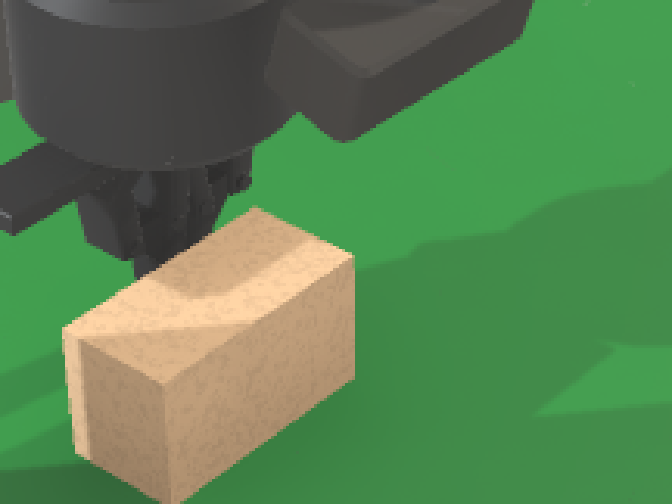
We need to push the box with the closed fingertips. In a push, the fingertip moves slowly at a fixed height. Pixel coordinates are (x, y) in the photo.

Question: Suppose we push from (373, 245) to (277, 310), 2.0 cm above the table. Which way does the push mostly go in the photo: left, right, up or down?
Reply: left

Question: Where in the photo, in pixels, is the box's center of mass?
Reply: (214, 353)

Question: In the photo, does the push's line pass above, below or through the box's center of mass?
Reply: Through it

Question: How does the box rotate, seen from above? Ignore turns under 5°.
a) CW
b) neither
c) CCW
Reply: b
